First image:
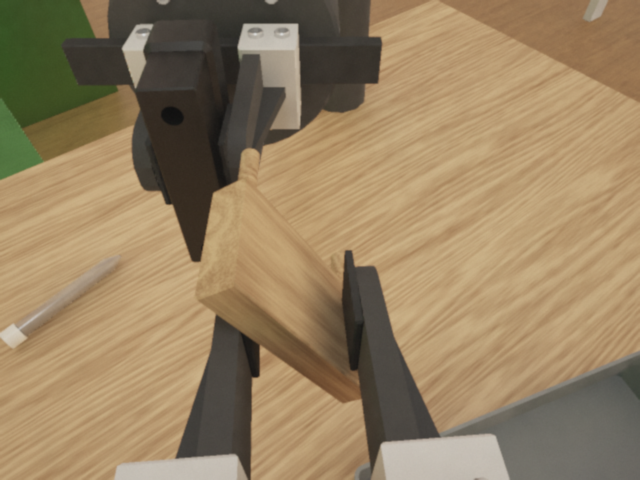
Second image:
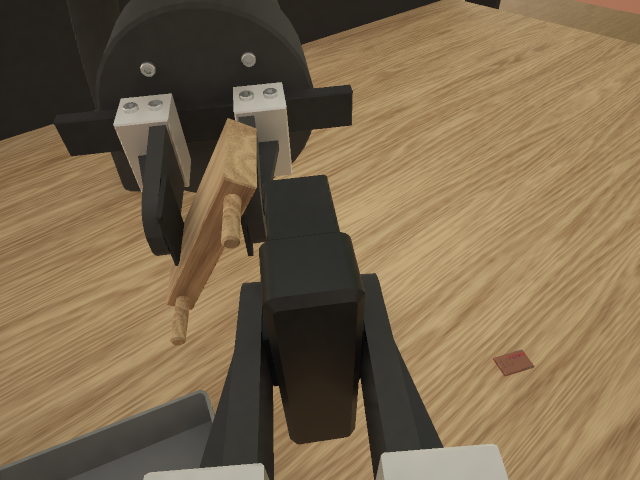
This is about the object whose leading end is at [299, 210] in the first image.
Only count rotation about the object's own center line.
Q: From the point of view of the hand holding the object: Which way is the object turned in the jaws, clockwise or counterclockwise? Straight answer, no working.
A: counterclockwise
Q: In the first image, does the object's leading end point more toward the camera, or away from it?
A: away
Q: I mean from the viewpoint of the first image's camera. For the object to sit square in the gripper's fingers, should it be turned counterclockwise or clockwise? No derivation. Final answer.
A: clockwise
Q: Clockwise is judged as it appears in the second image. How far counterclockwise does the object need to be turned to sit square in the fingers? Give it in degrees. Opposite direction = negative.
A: 29.3
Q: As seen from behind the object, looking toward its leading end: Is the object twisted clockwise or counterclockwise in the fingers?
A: counterclockwise
